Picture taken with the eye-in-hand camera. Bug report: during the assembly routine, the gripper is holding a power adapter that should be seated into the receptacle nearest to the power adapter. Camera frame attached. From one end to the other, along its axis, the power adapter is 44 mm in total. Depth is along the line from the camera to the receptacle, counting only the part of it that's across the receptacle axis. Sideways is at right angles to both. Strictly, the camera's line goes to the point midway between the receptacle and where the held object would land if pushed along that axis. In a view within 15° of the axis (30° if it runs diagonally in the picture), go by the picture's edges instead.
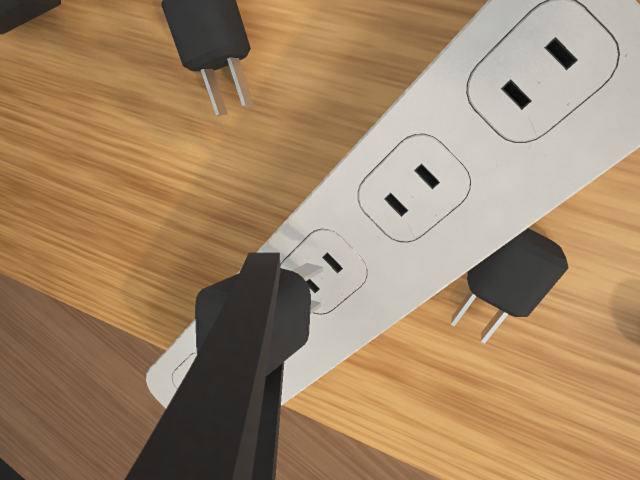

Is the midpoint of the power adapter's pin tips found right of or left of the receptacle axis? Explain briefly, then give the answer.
Leading end at [314, 284], receptacle at [320, 273]
Gap along the axis ≈ 8.4 mm
Pushed straight in, it lands at [323, 274]
Its miss has a component of 2.0 px right
Scale that way ≈ 2.85 px/mm
Offset = 2.0 / 2.85 = 0.7 mm
So: right
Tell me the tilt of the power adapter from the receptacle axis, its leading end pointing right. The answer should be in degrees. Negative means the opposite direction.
12
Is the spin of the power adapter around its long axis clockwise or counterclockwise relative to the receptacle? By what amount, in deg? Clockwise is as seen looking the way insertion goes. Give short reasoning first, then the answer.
Across its leading end, its midline runs from [313, 303] to [315, 264]
Matched to the receptacle, that would run from [302, 295] to [327, 272]
So it's rolled about 41° counterclockwise
So: counterclockwise, 41°
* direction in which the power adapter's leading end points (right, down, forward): [0.50, -0.22, 0.84]
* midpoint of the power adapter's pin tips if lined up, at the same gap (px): [312, 283]
